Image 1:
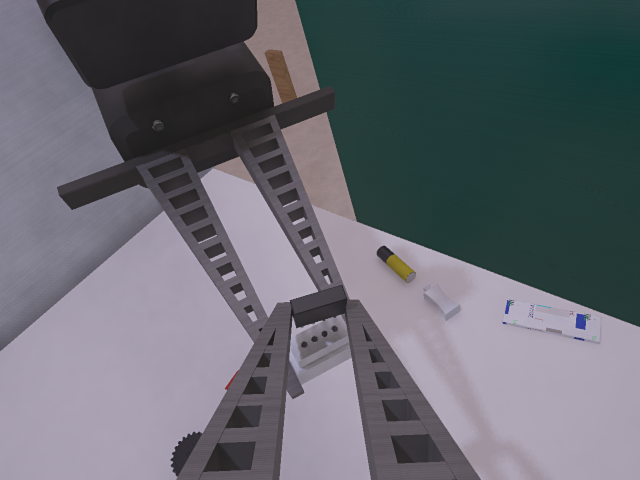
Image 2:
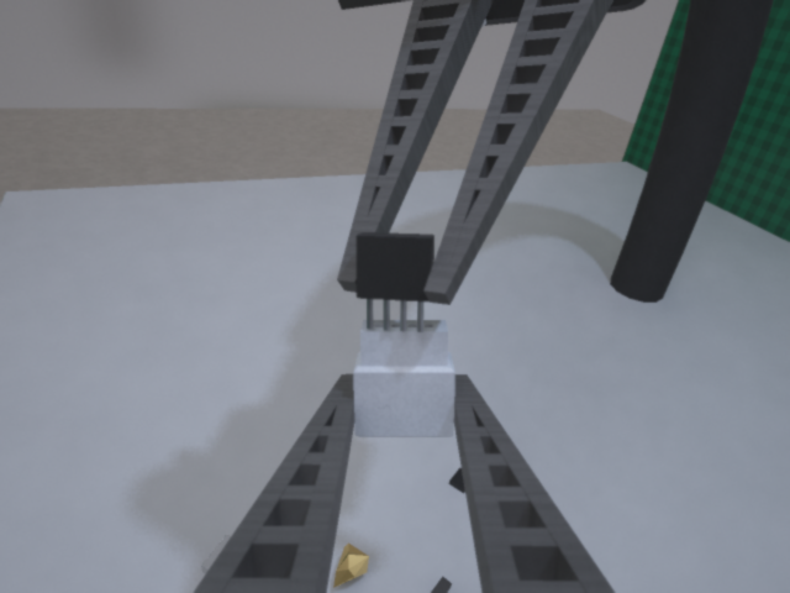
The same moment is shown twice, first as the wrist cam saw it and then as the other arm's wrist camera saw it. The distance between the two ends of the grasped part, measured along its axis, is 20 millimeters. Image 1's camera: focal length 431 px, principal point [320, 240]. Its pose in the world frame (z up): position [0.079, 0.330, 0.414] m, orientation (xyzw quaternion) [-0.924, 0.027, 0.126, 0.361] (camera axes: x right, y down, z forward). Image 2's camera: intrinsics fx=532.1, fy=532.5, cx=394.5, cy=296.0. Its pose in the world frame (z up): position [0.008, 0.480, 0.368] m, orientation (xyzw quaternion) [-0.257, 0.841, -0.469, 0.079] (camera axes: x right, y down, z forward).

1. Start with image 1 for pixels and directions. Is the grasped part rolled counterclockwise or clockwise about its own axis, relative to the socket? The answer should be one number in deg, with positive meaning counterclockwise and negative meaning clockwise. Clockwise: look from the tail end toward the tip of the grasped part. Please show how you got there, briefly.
Across its tip, its midline runs from [300, 326] to [336, 315]
Matched to the socket, that would run from [301, 329] to [335, 312]
So it's rolled about 10° clockwise
=> -10
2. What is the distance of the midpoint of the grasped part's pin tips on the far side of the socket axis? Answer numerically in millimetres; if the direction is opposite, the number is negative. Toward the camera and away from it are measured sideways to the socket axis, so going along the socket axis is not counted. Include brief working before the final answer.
Image 1: tip at [318, 320], socket at [319, 336]
Image 2: tip at [394, 330], socket at [404, 325]
Let g be the gap along the axis, d the offset away from image 1's camera, and s the offset to the right in image 1
s ≈ -0.2 mm
In image 1 it looks 4.8 mm out along the axis: 0.31 g + 0.95 d = 4.8
In image 2 it looks -0.9 mm out along the axis: 0.95 g - 0.29 d + 0.14 s = -0.9
Solving: g = 0.6 mm, d = 4.9 mm
=> 4.9
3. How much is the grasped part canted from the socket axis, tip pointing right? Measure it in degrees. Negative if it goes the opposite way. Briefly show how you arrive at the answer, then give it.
Tip at [318, 320]
10 mm back along its center line: [318, 310]
If it were straight, that would be at [318, 308]
The difference has a component of 0.4 px right
At about 3.45 px/mm, that's 0.4 / 3.45 = 0.1 mm
Its tail end leans asin(0.1 / 10) = 1° that way, so its tip points left
=> -1
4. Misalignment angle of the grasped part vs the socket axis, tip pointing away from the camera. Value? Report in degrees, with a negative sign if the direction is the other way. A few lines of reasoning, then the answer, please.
If it were straight, the grasped part would be seen about 20° from end-on
It's seen about 17° from end-on
Its tail end leans 20 - 17 = 3° towards the camera, so its tip points away from the camera
=> 3
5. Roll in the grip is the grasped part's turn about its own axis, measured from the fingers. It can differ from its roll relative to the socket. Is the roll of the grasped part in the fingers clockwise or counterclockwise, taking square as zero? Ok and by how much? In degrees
Counterclockwise, 15°
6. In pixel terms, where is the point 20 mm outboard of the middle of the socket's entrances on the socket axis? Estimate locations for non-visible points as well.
[318, 312]
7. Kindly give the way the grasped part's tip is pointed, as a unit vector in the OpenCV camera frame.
[-0.01, 0.46, 0.89]
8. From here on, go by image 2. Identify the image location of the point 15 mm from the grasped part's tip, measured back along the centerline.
[395, 257]
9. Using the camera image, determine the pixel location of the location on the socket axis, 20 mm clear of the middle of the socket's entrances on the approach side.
[404, 232]
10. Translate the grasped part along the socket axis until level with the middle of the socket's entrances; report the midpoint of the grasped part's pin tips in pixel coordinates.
[394, 332]
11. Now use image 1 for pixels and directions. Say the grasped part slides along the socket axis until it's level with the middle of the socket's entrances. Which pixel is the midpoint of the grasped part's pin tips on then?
[318, 321]
